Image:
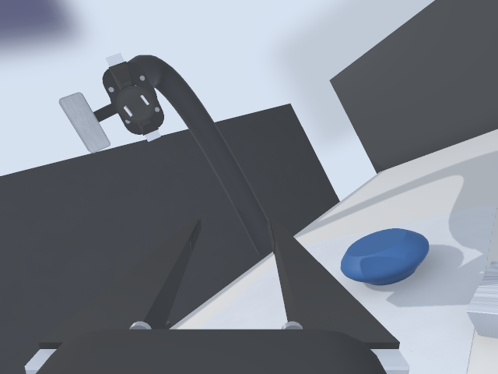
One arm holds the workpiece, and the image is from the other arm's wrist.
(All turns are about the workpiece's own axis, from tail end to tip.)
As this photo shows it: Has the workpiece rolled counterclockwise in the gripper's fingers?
Yes

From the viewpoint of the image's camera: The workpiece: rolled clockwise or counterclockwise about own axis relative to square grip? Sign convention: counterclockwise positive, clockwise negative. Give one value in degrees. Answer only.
+12.0

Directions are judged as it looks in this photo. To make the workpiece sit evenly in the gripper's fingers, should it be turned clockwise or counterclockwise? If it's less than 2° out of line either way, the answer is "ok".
Clockwise
